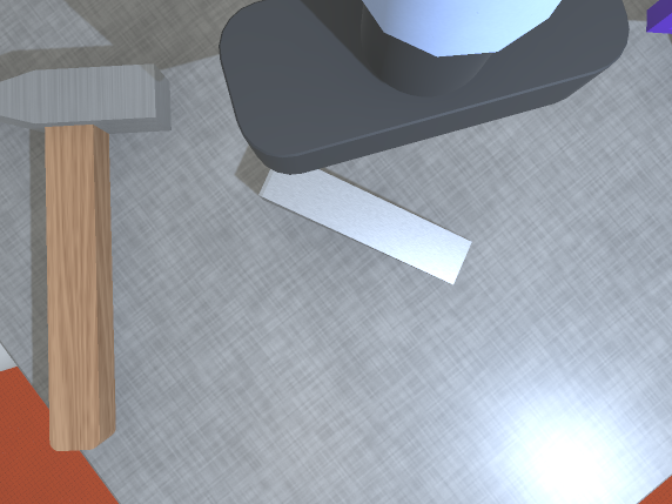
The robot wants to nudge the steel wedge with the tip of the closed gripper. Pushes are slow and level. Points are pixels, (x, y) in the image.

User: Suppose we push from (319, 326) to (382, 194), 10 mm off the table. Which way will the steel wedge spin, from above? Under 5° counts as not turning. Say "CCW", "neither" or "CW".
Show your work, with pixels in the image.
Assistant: In the image, it goes mostly up.
The center of mass is at (343, 209).
The push's line passes right of the center of mass.
Pushing up, right of the center of mass, turns it counterclockwise.
Answer: CCW
